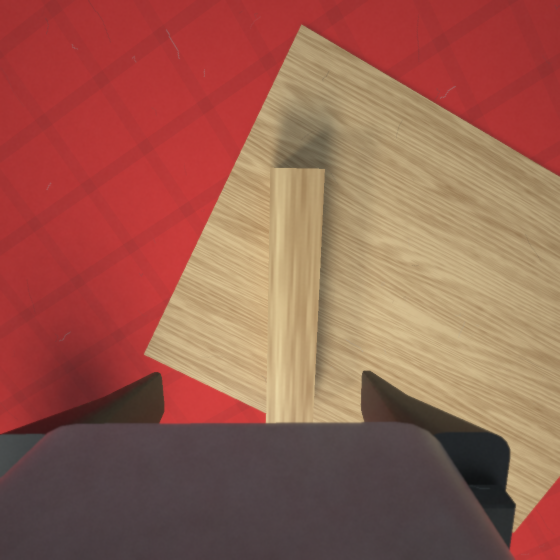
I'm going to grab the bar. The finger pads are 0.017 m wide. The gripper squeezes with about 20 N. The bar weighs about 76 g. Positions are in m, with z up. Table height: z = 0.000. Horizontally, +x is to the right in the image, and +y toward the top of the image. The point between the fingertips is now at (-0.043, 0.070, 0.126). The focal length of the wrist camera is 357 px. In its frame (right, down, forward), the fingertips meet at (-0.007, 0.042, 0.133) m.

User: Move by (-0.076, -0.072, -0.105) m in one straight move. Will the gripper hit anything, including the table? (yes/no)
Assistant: no

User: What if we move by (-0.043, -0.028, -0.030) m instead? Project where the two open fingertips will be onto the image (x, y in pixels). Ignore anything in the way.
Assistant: (98, 412) and (254, 411)

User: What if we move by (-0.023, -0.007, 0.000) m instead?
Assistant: (105, 409) and (300, 407)
